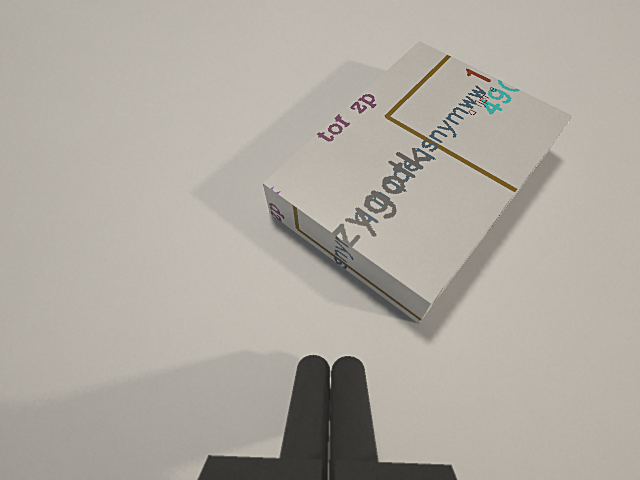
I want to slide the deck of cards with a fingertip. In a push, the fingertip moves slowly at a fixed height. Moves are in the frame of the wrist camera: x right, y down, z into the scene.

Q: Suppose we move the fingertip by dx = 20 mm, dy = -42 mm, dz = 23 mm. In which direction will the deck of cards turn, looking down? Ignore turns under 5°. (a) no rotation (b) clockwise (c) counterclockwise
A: a

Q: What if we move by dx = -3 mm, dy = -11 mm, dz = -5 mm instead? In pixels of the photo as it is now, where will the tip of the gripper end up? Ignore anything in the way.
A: [318, 347]

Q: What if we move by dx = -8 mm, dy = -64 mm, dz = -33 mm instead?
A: [295, 115]

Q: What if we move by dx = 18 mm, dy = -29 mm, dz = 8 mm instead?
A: [390, 275]
